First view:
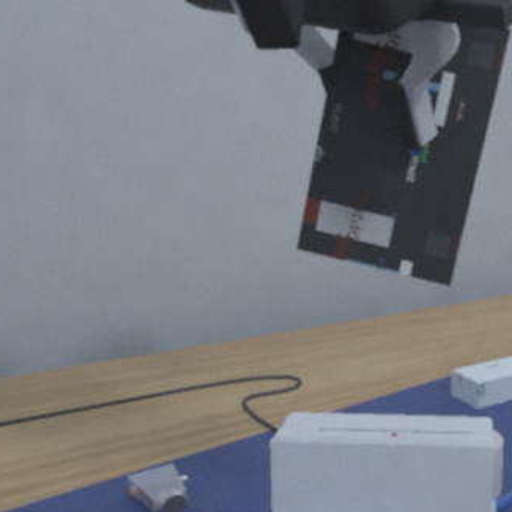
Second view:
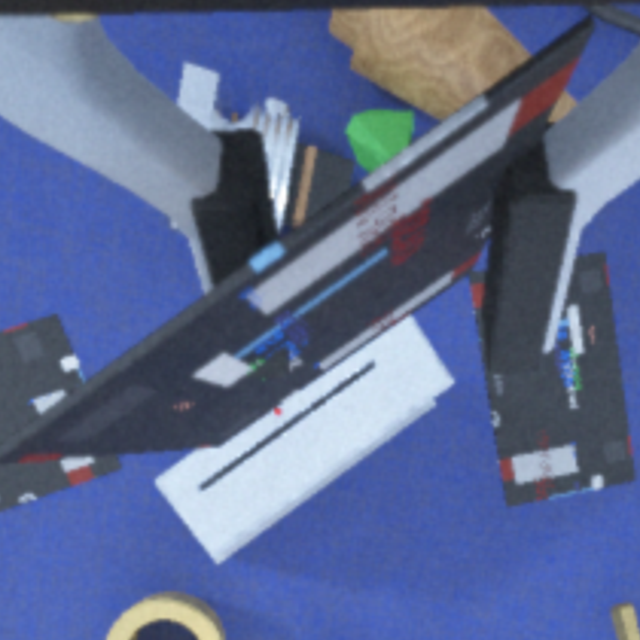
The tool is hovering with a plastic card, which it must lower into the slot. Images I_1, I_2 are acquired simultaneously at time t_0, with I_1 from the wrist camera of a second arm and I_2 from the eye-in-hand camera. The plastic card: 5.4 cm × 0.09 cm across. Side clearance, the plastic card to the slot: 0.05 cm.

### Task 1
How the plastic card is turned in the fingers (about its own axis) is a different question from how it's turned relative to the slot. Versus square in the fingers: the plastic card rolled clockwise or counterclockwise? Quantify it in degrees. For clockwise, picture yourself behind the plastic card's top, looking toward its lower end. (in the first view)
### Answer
counterclockwise, 31.9 degrees
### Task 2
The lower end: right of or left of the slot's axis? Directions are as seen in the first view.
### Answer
left
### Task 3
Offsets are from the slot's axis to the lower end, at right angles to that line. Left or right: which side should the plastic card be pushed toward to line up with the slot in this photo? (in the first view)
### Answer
right
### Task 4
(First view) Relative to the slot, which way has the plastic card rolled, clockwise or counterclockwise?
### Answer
clockwise
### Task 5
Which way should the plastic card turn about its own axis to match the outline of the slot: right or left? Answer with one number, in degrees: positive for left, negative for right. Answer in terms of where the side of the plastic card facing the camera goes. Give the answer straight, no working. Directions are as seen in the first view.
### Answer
-2.1
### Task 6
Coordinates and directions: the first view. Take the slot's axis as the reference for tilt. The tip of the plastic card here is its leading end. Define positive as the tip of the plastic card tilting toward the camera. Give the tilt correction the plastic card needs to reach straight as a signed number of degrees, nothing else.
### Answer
2.5
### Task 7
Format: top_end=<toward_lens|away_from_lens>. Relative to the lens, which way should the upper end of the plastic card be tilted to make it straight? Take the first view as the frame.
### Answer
top_end=away_from_lens
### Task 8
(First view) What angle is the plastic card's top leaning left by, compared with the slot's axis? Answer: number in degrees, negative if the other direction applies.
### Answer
-11.6
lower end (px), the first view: (373, 267)
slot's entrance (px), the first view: (395, 430)
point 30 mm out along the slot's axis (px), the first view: (396, 349)
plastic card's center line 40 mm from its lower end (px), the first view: (398, 152)
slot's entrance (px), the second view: (288, 425)
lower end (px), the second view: (341, 360)
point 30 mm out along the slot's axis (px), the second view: (295, 409)
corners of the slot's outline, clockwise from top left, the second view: (198, 485), (371, 360), (375, 366), (203, 491)
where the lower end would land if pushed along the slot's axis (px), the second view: (313, 407)
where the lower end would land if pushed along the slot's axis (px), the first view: (373, 430)
